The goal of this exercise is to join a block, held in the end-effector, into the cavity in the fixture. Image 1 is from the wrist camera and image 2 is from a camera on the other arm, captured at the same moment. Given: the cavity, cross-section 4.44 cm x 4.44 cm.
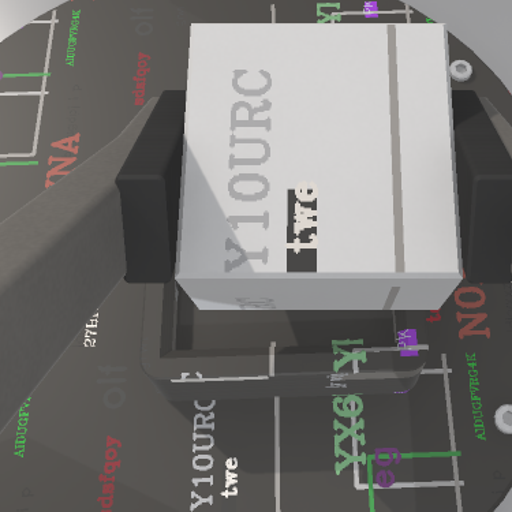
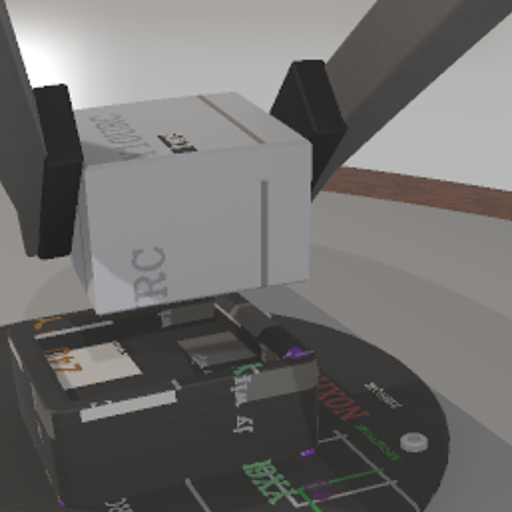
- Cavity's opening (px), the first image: (282, 236)
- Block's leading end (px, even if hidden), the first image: (319, 195)
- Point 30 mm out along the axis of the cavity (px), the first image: (276, 175)
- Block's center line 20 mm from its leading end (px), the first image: (318, 162)
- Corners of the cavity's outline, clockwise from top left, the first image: (180, 145), (381, 139), (397, 340), (170, 347)
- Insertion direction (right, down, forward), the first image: [0.00, 0.49, 0.87]
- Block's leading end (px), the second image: (175, 258)
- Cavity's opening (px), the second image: (150, 338)
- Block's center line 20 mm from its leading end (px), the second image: (171, 170)
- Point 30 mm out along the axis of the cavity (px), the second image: (137, 204)
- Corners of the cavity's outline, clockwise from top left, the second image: (32, 327), (212, 293), (285, 353), (72, 397)
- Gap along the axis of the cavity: 16.6 mm
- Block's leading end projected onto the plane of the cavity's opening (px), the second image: (181, 330)
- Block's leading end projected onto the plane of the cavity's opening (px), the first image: (319, 228)

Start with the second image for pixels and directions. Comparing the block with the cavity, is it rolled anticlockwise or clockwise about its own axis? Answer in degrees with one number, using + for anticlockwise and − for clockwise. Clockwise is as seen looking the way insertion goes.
-2

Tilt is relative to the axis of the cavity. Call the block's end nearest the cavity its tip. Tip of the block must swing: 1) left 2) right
2

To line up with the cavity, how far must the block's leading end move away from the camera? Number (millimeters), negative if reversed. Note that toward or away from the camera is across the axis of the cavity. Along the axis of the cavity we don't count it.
-3.6

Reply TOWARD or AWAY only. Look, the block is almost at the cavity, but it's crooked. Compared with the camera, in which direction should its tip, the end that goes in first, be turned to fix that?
TOWARD

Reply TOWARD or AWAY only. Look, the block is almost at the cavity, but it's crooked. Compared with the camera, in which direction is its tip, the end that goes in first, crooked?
AWAY
